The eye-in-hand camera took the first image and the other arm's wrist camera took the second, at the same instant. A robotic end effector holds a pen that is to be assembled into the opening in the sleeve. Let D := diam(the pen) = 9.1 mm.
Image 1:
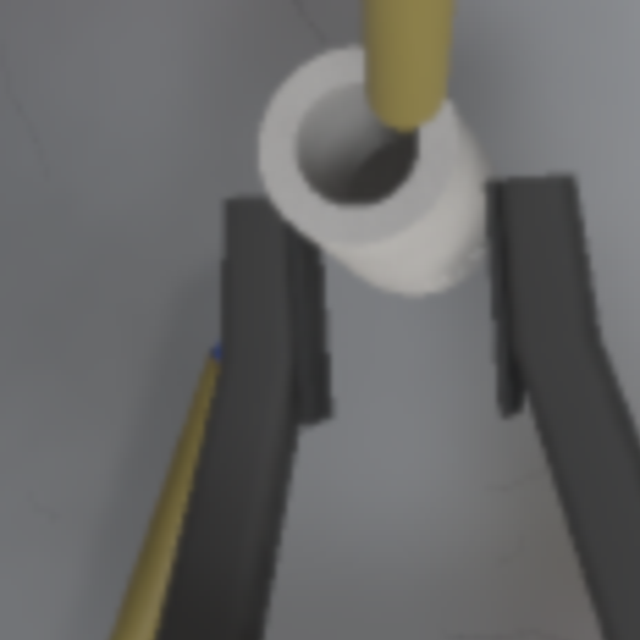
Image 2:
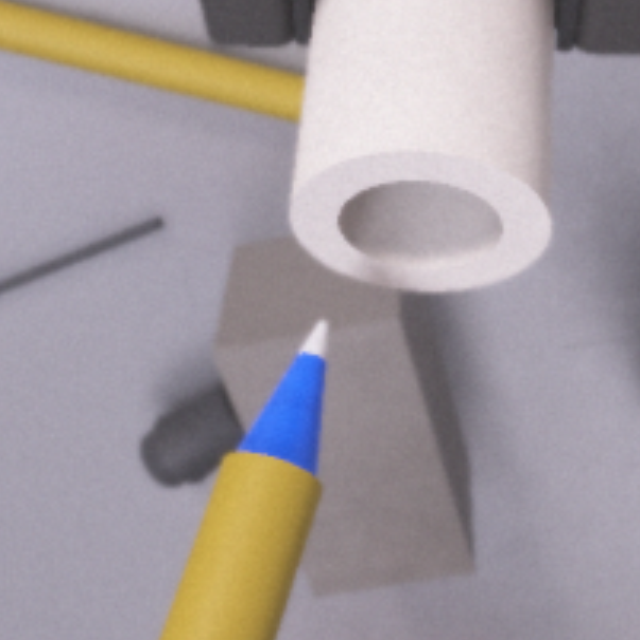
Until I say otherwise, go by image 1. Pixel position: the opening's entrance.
(357, 145)
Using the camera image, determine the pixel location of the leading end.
(405, 122)
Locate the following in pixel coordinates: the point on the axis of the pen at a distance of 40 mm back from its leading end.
(407, 26)
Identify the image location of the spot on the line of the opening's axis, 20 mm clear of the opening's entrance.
(320, 106)
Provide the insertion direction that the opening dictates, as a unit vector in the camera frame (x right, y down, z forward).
[0.21, 0.21, 0.95]
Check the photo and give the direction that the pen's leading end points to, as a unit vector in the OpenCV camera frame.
[0.02, 0.22, 0.98]
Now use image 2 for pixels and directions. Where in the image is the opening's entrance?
(420, 227)
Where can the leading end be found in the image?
(324, 323)
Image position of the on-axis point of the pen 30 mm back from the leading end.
(219, 636)
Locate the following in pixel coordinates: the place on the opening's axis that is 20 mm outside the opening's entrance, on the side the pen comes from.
(407, 417)
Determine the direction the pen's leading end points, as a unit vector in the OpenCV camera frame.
[0.26, -0.86, 0.43]
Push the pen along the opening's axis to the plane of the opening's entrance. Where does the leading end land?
(334, 220)
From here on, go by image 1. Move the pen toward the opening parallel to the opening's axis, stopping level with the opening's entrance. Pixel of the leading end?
(422, 143)
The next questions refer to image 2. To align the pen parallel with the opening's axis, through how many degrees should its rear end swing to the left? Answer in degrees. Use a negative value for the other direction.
-11
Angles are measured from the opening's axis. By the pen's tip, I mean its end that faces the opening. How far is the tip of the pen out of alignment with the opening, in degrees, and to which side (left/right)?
11 degrees, right
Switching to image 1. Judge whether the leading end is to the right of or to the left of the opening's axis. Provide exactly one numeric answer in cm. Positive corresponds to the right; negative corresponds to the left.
+0.82
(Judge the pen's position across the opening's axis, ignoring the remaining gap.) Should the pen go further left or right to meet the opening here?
left
